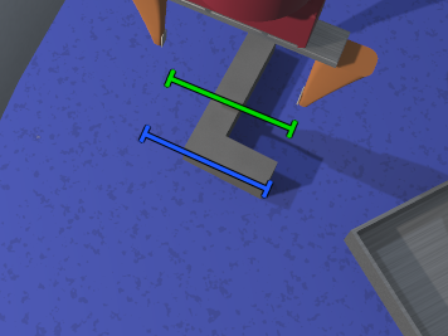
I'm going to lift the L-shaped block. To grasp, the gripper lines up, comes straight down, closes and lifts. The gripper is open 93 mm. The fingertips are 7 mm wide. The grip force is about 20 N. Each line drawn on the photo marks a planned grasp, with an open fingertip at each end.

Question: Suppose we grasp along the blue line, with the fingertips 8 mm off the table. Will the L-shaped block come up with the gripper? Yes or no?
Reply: No
